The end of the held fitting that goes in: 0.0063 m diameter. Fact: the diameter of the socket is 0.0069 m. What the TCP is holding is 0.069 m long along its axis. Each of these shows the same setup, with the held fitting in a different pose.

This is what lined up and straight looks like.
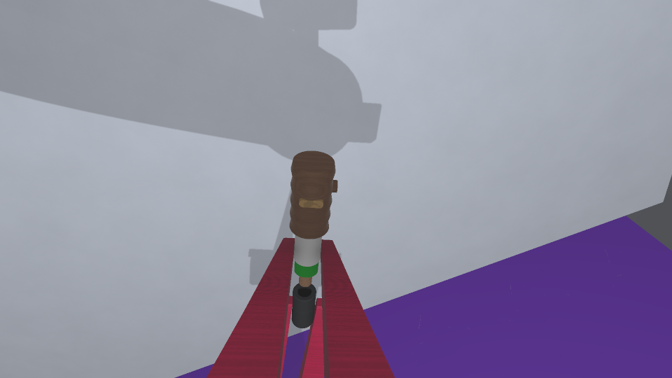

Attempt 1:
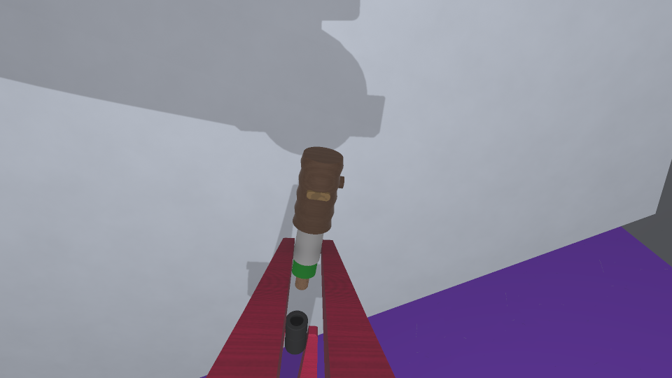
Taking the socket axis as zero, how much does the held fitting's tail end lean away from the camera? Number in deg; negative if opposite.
6

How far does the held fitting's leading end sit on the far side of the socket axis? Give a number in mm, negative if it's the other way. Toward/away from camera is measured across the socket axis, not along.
1
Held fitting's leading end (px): (301, 285)
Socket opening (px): (296, 319)
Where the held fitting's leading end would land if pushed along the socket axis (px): (299, 318)
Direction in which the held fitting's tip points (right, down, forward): [-0.17, 0.86, 0.47]

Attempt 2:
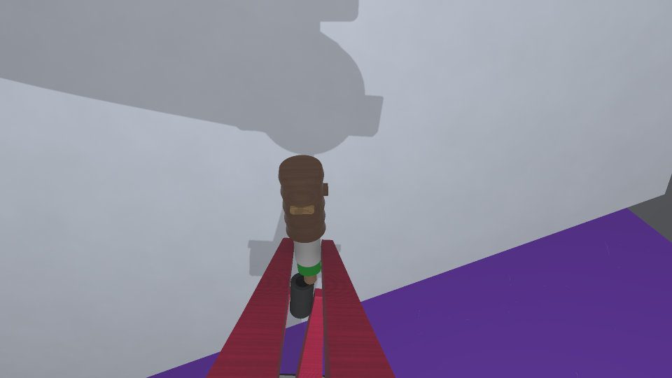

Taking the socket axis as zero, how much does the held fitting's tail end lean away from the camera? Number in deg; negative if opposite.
-4

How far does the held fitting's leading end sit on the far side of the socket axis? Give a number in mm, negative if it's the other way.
0
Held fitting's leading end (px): (310, 279)
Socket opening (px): (302, 281)
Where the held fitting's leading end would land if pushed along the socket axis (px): (310, 281)
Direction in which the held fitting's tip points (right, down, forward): [0.00, 0.76, 0.65]

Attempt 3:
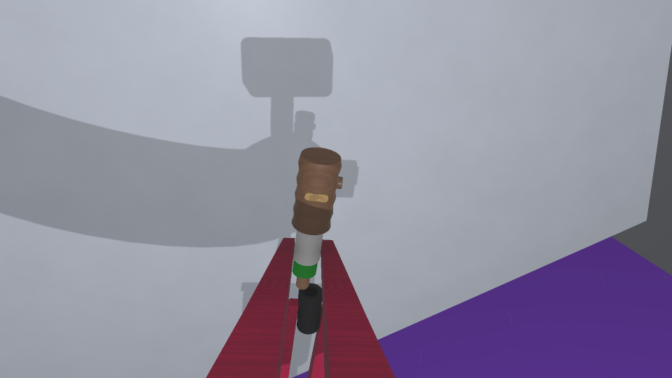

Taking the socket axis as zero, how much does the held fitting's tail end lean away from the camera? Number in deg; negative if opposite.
-3

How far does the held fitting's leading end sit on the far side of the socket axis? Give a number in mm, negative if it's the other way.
0
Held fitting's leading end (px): (302, 284)
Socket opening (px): (310, 291)
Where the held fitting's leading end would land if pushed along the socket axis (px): (302, 290)
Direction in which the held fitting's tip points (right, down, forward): [-0.15, 0.86, 0.49]

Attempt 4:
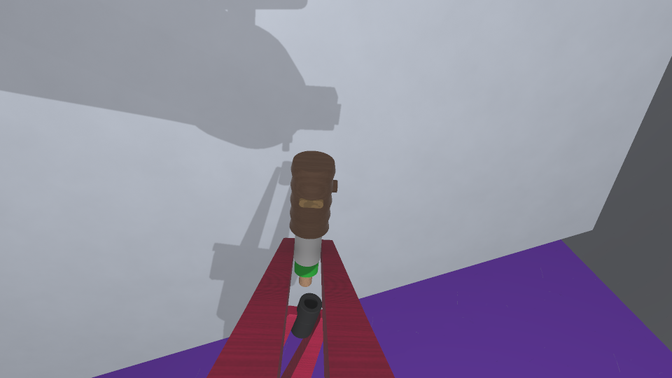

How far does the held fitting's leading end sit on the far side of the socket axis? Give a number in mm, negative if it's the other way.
2
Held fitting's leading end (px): (305, 282)
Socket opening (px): (311, 302)
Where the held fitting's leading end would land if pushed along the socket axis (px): (300, 295)
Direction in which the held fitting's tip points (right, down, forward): [-0.10, 0.81, 0.58]
